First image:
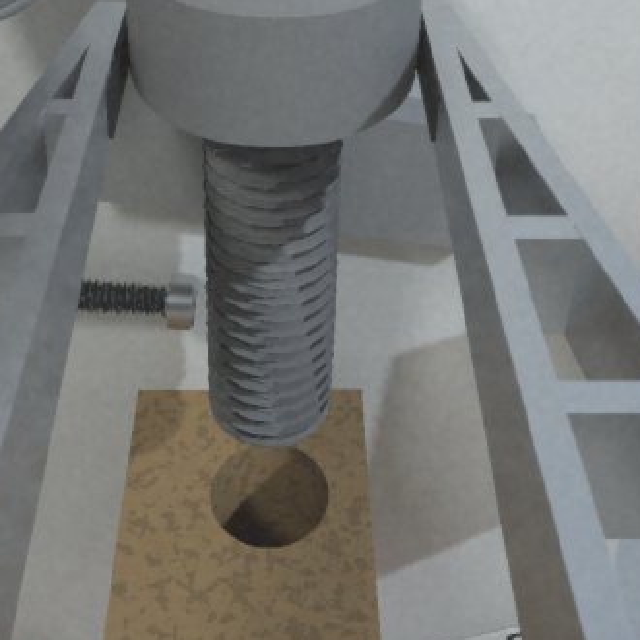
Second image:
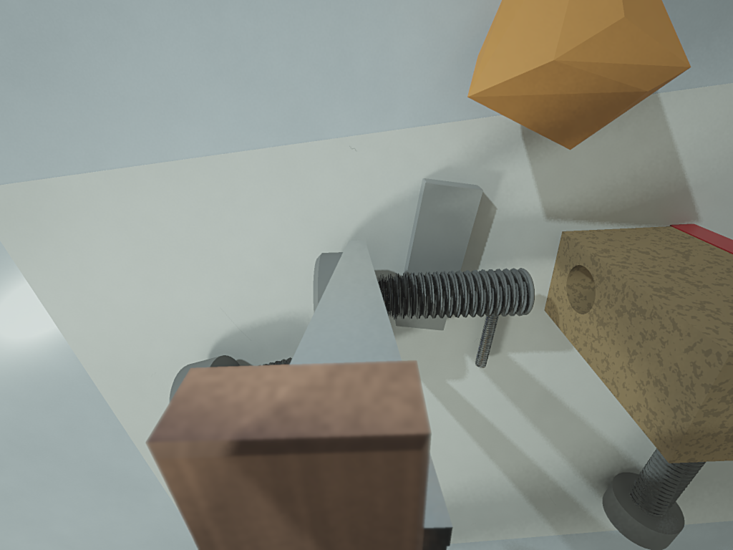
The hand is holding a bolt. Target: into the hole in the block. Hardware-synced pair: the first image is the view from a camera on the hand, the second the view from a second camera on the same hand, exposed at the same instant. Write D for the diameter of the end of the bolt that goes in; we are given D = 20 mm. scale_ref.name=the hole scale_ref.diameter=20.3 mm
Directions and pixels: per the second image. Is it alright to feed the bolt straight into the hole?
Yes. It's lined up and straight, so slide it straight in.
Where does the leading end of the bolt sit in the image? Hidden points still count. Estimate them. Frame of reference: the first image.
(269, 399)
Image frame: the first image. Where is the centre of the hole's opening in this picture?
(269, 493)
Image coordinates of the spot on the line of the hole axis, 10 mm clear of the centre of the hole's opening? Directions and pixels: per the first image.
(269, 453)
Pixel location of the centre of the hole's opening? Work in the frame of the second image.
(579, 289)
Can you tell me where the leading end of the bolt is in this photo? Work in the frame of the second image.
(524, 291)
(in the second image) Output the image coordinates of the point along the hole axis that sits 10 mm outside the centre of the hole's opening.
(555, 290)
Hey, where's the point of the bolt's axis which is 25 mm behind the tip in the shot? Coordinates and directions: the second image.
(463, 293)
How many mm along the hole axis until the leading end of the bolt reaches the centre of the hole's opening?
22.7 mm
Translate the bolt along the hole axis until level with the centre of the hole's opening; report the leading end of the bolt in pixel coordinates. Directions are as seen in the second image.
(580, 289)
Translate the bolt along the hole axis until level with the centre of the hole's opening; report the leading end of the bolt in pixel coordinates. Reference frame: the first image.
(270, 493)
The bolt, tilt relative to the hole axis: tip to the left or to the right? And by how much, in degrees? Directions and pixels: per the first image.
0.7° left
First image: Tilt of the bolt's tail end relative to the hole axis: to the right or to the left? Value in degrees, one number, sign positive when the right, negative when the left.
0.7
